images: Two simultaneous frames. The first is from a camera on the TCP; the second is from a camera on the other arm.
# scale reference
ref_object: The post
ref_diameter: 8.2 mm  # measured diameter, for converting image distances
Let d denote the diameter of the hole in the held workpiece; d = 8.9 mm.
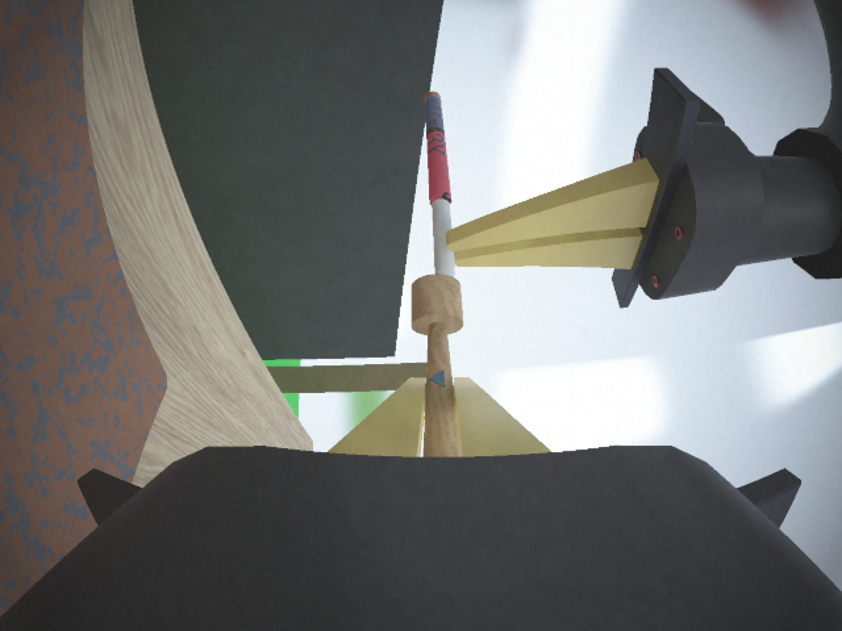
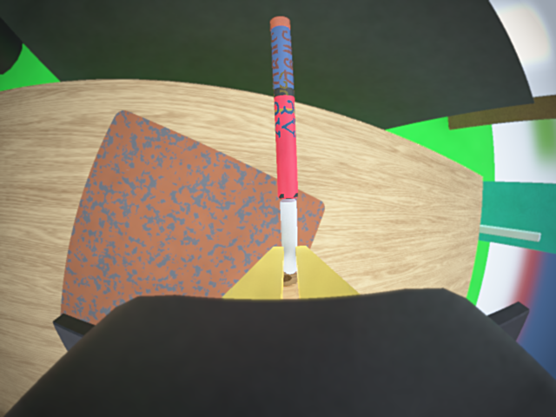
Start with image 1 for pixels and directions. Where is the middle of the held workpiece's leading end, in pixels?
(435, 286)

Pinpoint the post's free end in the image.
(445, 278)

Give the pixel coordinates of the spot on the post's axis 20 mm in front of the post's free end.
(447, 324)

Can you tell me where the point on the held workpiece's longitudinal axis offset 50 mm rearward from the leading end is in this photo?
(440, 419)

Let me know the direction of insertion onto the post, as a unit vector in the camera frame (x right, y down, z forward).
[-0.01, -0.90, 0.44]

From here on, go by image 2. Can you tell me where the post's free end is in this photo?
(290, 272)

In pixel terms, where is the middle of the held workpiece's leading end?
(284, 278)

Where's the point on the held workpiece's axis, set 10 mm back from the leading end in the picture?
(284, 292)

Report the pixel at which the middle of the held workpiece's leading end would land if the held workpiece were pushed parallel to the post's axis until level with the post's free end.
(283, 269)

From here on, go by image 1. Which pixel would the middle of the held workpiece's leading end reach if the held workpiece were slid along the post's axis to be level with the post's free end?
(435, 274)

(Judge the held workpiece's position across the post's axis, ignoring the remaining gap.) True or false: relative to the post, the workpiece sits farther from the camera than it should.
False

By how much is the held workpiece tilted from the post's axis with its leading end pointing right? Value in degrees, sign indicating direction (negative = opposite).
0
